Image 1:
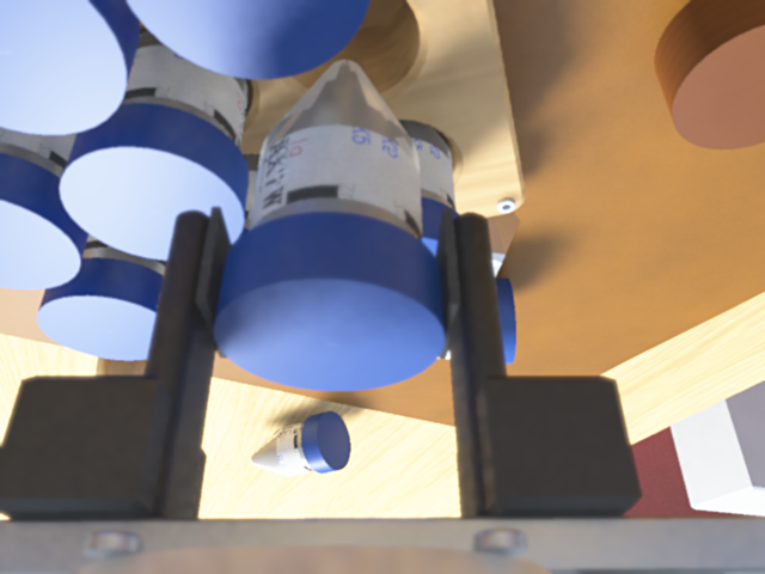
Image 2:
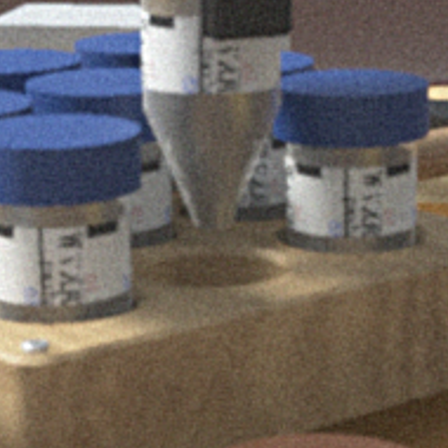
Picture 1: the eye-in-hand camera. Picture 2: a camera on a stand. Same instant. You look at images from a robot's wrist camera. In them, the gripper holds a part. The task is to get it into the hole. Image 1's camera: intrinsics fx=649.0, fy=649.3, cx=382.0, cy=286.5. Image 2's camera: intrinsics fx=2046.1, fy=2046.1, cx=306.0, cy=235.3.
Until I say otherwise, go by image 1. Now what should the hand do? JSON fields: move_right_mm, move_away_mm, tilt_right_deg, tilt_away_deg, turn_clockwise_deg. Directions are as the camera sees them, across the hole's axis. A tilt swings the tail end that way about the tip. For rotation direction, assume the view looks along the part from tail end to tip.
{"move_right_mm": 0.0, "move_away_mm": -0.1, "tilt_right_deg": 1, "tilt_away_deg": 1, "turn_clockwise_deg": 0}
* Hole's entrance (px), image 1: [346, 46]
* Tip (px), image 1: [345, 74]
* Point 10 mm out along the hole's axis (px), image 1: [345, 80]
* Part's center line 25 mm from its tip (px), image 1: [340, 168]
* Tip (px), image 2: [212, 225]
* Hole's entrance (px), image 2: [214, 265]
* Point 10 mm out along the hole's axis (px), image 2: [213, 217]
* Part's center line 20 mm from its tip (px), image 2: [212, 128]
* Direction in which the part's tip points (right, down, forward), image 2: [0.00, 0.97, 0.23]
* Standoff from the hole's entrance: 8.4 mm
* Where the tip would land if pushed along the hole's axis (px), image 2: [213, 265]
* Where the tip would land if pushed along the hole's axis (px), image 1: [346, 46]
